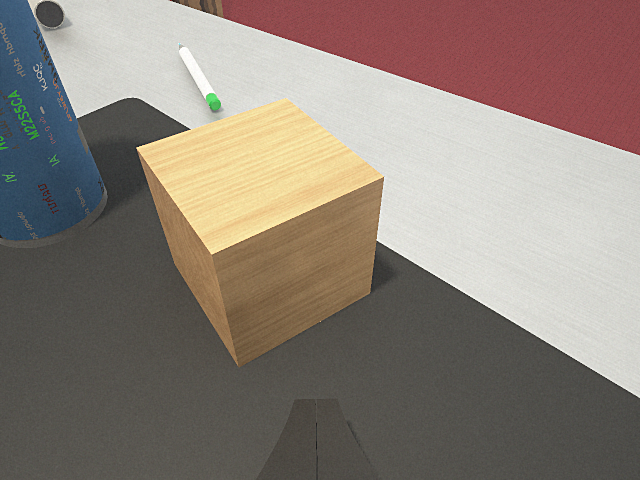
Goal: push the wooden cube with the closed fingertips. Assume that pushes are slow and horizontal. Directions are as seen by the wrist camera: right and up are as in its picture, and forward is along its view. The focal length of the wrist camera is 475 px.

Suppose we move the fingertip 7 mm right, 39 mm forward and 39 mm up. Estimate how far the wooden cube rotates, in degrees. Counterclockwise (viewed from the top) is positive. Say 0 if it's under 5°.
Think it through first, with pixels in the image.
The push goes from [316, 418] to [335, 271].
In the image, it goes mostly up.
The center of mass is at [263, 226]. Projected to the push's height, it's at [266, 252].
The push's line passes right of the center of mass.
Pushing up, right of the center of mass, turns it counterclockwise.
Answer: 17

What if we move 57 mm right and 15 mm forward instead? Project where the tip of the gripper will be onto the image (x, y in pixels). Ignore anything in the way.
[493, 400]

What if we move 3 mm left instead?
[305, 418]

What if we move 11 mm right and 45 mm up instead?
[353, 260]

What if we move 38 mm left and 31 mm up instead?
[184, 309]

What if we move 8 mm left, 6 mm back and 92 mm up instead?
[287, 90]
